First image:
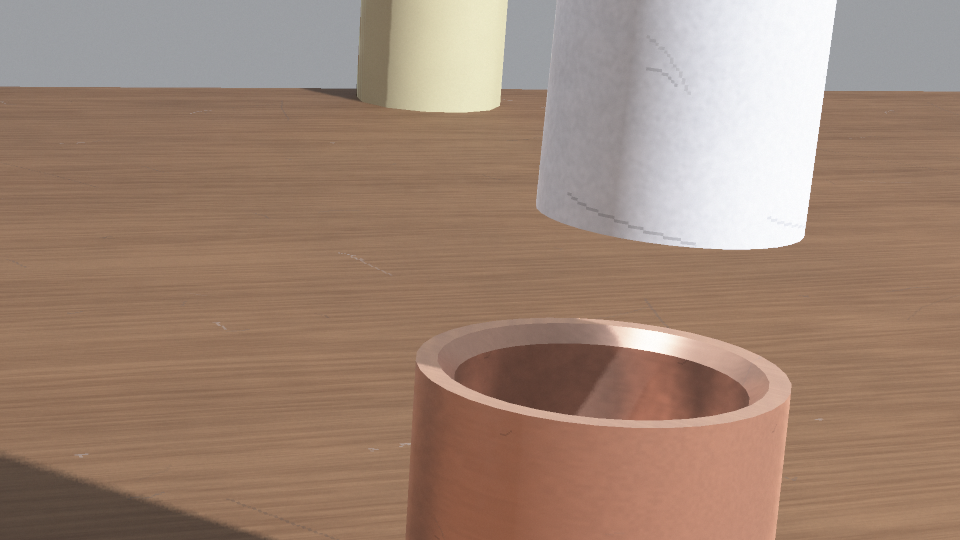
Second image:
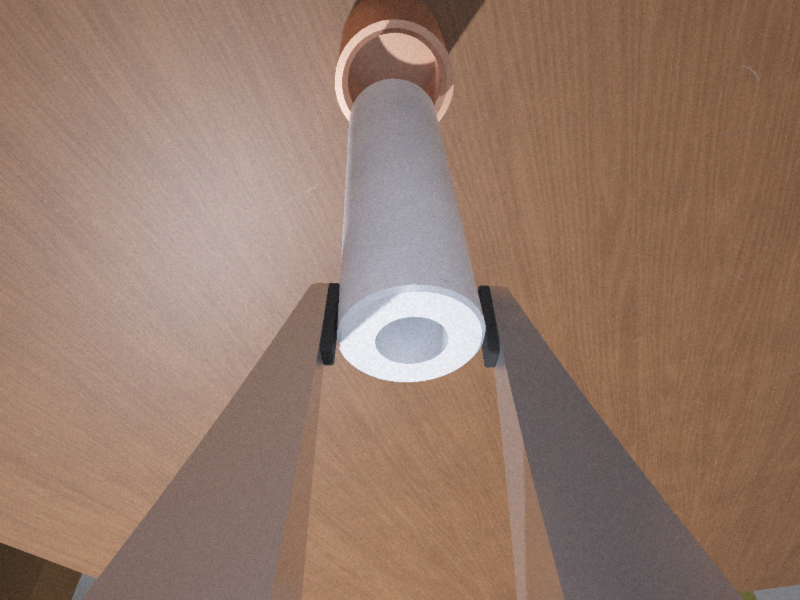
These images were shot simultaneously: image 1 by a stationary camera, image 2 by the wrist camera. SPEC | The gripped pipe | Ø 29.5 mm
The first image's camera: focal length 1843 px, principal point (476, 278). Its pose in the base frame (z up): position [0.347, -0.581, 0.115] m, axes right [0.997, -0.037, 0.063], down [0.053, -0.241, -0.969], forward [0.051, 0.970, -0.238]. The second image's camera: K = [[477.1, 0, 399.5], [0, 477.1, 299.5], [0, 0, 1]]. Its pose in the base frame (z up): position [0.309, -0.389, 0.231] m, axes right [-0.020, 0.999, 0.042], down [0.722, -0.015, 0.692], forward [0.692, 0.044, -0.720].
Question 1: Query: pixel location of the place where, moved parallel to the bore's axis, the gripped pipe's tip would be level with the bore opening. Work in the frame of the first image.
(655, 372)
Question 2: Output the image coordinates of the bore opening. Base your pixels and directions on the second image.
(394, 86)
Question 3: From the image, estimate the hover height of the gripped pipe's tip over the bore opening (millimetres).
17.7 mm
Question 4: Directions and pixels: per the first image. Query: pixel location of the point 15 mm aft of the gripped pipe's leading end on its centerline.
(685, 82)
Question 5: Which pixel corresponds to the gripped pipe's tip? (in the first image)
(669, 218)
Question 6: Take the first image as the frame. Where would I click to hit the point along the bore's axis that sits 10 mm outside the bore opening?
(609, 281)
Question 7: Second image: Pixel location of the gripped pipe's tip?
(393, 123)
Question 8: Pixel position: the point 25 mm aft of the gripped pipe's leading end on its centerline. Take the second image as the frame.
(396, 161)
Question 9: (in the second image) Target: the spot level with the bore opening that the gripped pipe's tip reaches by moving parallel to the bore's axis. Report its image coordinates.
(391, 103)
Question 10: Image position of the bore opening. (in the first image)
(602, 367)
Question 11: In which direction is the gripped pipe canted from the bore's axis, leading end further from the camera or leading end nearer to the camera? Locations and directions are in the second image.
nearer
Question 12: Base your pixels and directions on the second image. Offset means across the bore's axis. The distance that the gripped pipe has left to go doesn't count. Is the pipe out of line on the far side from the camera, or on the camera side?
On the far side from the camera, 5.7 mm.
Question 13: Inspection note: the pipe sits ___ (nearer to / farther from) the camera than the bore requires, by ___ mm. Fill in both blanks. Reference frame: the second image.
Farther from, 5.7 mm
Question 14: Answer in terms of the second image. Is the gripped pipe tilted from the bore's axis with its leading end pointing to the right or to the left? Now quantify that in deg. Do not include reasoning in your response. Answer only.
left, 0.3°
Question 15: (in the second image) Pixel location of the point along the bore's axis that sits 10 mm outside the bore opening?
(395, 97)
